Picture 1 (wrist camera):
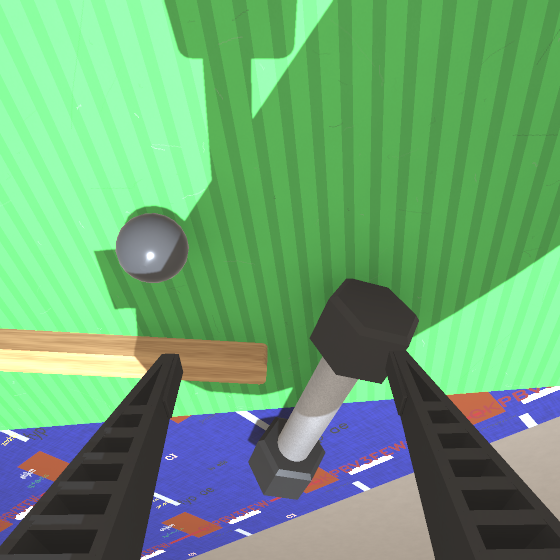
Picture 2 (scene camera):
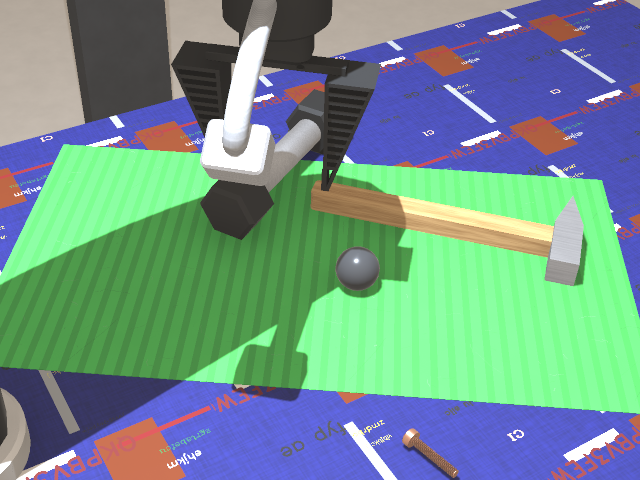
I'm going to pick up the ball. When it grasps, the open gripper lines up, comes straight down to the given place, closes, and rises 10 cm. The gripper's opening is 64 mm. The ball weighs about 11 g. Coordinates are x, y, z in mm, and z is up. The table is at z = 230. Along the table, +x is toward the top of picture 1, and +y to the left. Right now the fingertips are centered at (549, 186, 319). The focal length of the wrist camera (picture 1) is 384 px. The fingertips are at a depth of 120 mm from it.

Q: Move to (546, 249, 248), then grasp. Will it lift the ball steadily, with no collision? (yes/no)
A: yes
